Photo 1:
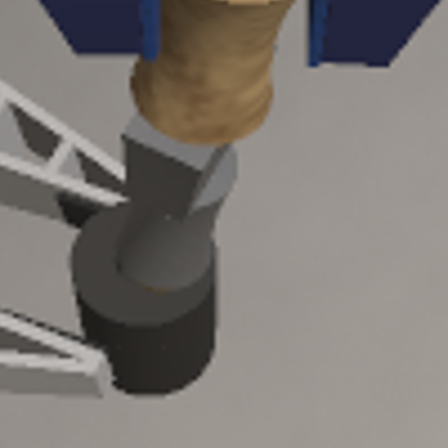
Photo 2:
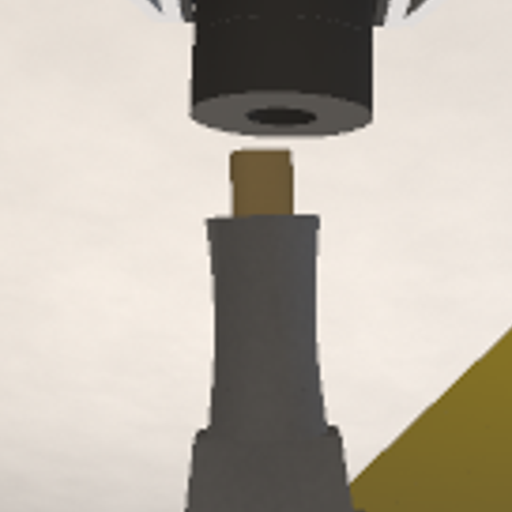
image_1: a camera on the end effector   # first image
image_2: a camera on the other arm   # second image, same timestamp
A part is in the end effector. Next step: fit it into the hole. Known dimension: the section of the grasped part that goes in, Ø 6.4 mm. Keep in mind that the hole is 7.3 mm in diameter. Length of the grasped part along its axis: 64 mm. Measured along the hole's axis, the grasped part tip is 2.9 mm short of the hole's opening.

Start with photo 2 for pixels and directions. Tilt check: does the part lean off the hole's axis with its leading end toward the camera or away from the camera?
Toward

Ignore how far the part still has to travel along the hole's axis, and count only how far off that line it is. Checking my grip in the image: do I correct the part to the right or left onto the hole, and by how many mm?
Right, 1.9 mm

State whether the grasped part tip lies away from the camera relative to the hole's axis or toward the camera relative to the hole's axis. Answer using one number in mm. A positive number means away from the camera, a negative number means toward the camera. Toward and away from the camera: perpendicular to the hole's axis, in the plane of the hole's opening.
3.1

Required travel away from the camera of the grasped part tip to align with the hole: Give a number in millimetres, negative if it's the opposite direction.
-3.1

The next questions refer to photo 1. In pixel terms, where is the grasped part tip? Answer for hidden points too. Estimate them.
[158, 271]

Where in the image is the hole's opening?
[143, 259]

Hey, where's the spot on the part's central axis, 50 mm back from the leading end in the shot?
[214, 33]

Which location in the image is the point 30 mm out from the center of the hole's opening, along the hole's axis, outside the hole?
[133, 132]

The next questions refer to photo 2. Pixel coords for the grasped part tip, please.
[261, 151]

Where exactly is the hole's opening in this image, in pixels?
[281, 117]

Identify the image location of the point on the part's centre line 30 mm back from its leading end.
[268, 471]

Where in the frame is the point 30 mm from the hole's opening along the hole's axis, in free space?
[274, 443]

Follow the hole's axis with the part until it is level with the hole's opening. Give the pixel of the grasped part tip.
[261, 123]

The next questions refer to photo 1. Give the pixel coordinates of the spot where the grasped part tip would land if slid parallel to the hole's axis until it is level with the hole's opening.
[158, 281]

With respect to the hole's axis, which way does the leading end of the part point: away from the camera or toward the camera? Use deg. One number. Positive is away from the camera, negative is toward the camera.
1

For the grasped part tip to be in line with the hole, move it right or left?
Left
